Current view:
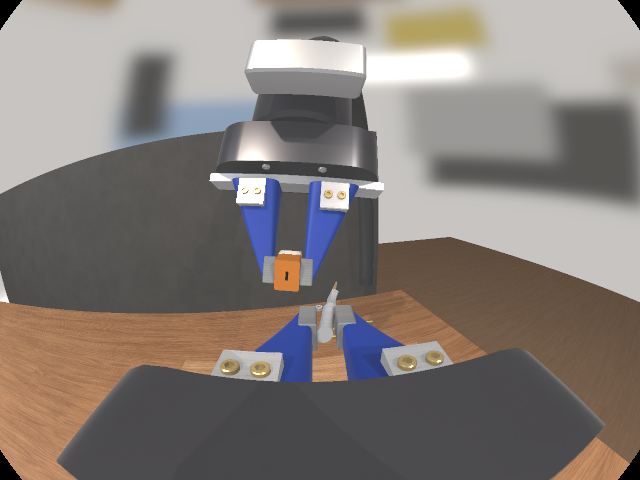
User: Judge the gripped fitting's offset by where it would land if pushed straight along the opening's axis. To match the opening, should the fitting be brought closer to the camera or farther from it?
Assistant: Closer

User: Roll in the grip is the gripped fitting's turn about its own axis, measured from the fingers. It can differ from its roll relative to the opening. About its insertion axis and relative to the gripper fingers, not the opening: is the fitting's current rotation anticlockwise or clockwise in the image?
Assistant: clockwise

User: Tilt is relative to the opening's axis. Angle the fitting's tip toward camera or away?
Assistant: away

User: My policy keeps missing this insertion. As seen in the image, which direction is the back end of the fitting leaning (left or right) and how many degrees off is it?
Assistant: Left, 10 degrees

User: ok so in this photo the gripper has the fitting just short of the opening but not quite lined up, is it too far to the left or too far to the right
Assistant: too far to the right
